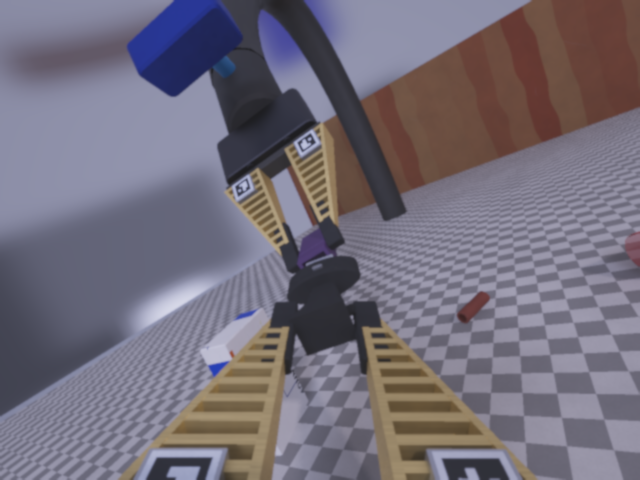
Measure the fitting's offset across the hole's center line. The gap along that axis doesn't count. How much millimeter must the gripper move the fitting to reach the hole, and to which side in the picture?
2.9 mm to the left

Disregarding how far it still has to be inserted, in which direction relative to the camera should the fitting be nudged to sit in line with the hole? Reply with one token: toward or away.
away

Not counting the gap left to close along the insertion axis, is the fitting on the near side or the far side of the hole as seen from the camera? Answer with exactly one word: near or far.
near

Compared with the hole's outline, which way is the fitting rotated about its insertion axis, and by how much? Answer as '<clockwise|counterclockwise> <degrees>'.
clockwise 12

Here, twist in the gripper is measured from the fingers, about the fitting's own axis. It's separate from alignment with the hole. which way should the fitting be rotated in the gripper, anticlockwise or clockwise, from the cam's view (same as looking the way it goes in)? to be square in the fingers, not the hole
clockwise

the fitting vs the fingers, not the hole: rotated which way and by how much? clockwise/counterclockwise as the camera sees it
counterclockwise, 21°
